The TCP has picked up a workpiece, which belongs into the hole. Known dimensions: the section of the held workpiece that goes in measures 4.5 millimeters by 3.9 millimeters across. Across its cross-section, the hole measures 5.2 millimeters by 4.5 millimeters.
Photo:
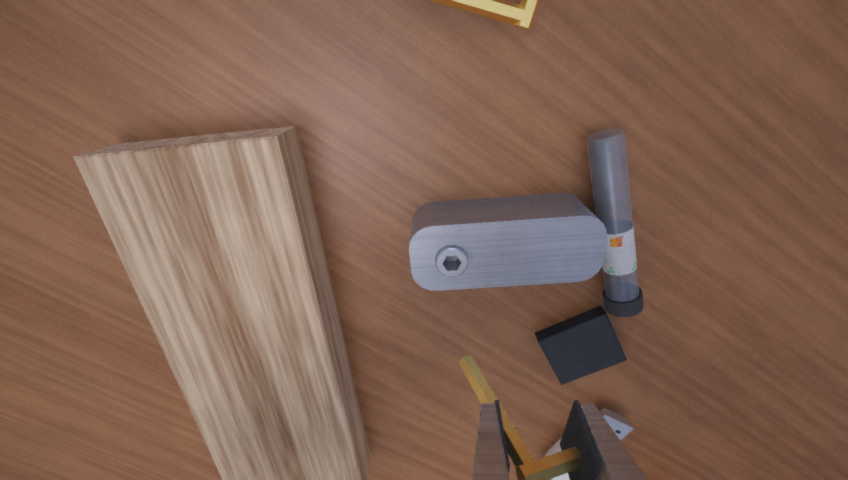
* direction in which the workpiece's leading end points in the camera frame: [-0.32, -0.47, 0.83]
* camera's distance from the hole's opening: 10.9 cm
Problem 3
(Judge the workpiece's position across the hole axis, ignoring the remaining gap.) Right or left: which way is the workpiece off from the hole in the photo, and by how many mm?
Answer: Right, 1 mm
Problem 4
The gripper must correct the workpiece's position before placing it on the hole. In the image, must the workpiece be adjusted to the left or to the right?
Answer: To the left
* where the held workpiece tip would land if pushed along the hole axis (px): (463, 339)
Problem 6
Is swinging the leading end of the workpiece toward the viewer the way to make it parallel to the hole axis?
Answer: no
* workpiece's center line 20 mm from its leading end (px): (500, 420)
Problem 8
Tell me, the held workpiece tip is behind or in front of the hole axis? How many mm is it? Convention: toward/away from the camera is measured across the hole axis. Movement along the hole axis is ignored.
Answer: 26 mm behind
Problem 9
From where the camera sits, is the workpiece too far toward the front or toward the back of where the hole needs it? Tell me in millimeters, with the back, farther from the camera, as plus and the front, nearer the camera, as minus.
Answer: +26 mm
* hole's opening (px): (451, 263)
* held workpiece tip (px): (466, 360)
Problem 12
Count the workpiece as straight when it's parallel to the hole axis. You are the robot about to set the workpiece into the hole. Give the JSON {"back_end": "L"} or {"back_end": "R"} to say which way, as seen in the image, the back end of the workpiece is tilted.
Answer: {"back_end": "R"}
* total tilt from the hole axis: 20°
